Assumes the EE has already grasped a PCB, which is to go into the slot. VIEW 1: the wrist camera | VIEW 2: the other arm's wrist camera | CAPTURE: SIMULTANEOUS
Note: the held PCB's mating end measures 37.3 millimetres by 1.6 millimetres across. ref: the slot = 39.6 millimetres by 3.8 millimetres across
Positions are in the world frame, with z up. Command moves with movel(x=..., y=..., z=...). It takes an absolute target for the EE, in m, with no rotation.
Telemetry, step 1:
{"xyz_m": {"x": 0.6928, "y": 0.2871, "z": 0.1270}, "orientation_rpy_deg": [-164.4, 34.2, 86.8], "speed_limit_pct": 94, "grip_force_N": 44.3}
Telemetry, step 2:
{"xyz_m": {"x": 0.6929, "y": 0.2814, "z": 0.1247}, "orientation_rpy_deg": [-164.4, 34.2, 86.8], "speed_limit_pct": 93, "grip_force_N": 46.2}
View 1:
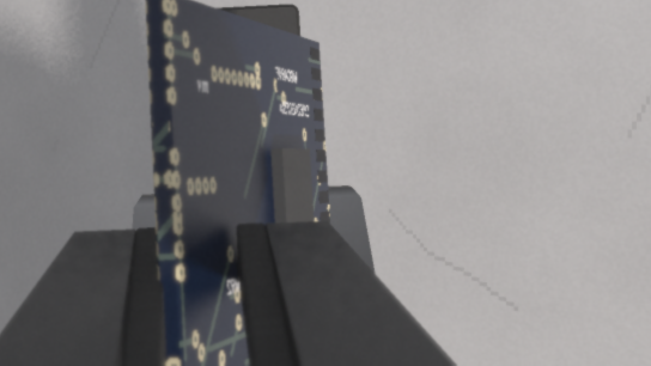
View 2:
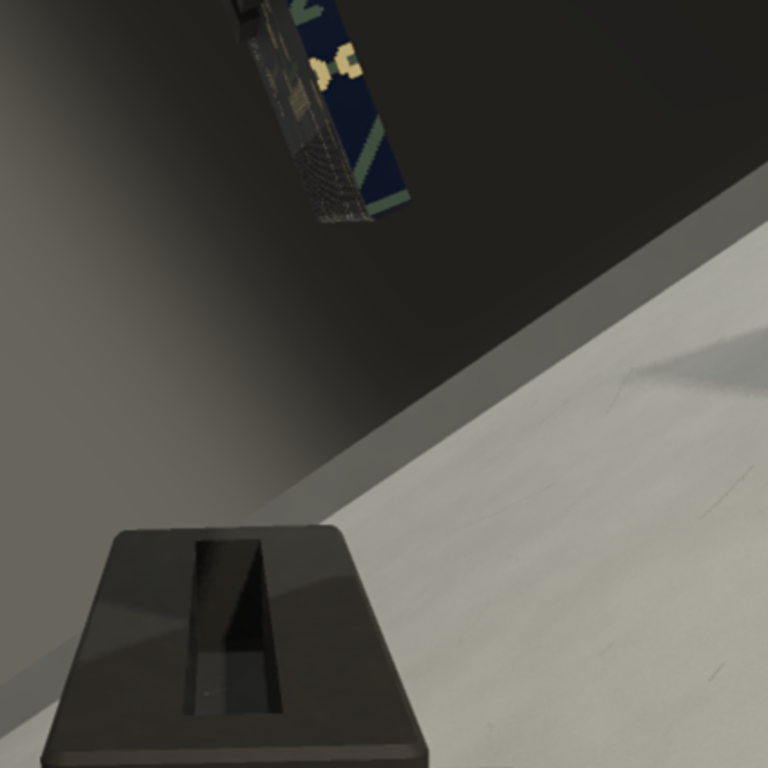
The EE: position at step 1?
{"x": 0.6928, "y": 0.2871, "z": 0.1270}
